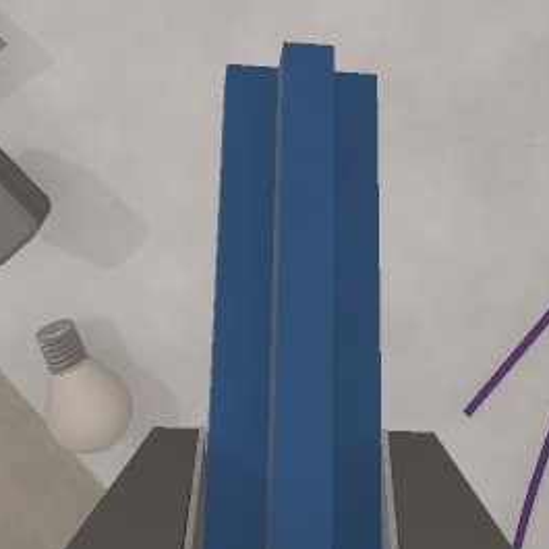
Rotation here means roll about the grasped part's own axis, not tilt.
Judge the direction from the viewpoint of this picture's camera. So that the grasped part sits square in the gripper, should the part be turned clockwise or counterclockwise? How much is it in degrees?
Counterclockwise, 6°
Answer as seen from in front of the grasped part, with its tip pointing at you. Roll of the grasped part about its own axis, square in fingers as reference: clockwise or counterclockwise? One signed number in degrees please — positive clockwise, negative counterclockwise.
-6
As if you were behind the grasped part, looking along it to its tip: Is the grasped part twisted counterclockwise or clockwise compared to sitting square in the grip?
Clockwise
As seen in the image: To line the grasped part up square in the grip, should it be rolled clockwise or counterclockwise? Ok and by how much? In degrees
Counterclockwise, 6°
